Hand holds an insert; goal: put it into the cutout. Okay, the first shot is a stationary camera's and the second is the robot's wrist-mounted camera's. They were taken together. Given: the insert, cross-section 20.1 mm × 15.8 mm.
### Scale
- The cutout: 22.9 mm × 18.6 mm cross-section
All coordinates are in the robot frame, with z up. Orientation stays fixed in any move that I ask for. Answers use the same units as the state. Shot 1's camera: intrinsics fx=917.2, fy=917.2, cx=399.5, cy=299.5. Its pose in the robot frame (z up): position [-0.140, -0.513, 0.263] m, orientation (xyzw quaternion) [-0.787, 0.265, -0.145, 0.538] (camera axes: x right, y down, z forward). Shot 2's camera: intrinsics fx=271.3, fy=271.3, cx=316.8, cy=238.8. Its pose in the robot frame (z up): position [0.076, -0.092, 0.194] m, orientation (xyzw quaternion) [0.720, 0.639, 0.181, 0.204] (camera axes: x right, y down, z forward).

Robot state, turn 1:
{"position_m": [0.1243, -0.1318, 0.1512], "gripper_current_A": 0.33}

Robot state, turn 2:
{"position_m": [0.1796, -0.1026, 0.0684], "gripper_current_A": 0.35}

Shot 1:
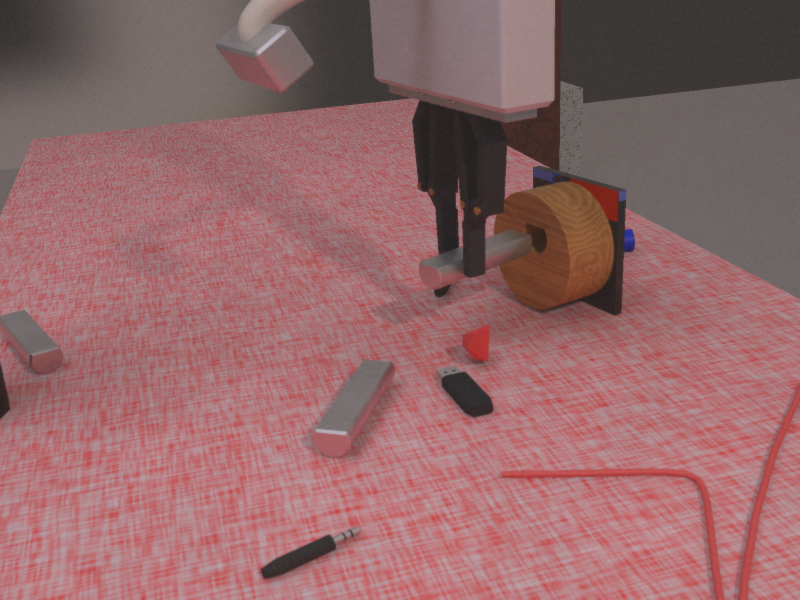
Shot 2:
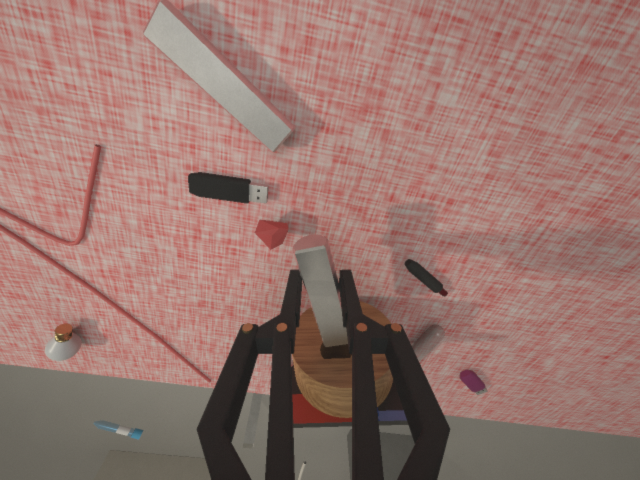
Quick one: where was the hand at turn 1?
[0.1243, -0.1318, 0.1512]

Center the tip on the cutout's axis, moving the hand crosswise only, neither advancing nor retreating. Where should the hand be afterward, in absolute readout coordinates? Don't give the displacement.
[0.1795, -0.1038, 0.0688]
